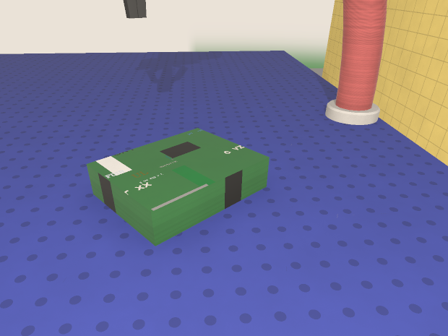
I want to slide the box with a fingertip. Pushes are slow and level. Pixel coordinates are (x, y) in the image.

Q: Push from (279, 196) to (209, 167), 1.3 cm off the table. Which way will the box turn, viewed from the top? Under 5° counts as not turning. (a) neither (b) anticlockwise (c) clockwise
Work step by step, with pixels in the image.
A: In the image, it goes mostly left.
The center of mass is at (180, 175). Projected to the push's height, it's at (180, 180).
The push's line passes above the center of mass.
Pushing left, above the center of mass, turns it counterclockwise.
Answer: b
